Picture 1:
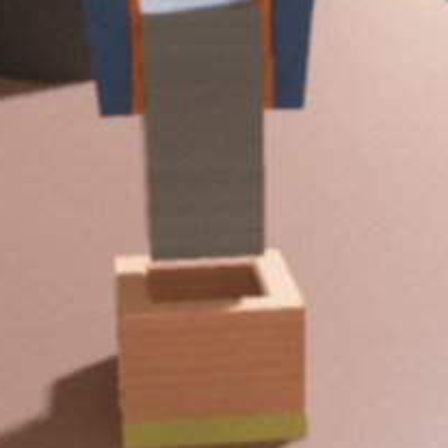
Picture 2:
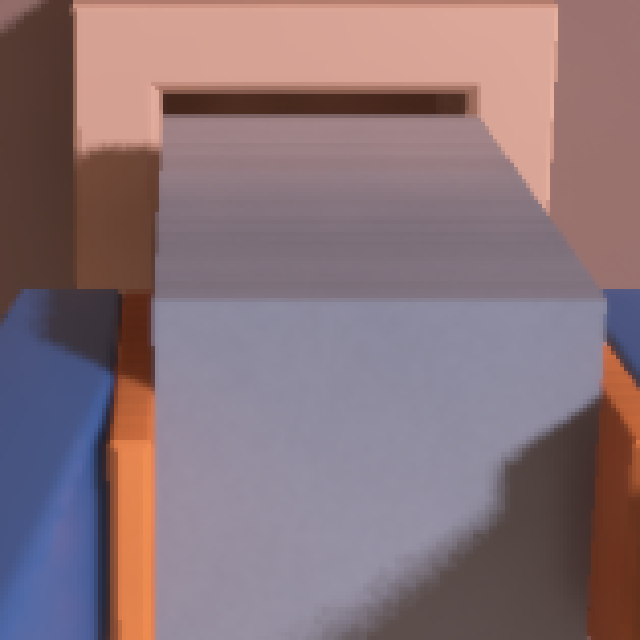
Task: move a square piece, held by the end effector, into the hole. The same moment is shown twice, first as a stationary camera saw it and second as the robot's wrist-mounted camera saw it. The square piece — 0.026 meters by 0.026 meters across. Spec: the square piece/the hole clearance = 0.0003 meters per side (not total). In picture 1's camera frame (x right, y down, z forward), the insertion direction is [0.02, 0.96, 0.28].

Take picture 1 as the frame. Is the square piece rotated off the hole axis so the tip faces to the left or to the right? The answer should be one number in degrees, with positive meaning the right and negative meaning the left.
0
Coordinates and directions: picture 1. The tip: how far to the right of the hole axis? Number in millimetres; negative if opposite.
0.0
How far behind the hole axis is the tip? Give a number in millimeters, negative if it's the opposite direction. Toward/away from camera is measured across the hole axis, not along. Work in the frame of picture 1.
0.1
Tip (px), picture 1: (202, 241)
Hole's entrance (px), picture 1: (203, 280)
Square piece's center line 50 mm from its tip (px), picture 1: (197, 30)
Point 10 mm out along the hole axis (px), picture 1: (202, 240)
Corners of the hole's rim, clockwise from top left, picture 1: (145, 265), (252, 259), (267, 295), (151, 302)
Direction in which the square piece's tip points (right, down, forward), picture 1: [0.02, 0.96, 0.29]
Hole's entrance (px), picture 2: (311, 243)
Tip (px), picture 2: (318, 269)
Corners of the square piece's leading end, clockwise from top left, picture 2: (162, 116), (479, 116), (466, 416), (163, 416)
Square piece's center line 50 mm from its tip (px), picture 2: (365, 475)
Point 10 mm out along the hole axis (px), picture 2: (318, 271)
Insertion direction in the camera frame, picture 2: [0.00, -0.30, 0.96]
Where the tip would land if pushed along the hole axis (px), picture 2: (311, 243)
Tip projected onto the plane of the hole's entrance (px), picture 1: (203, 279)
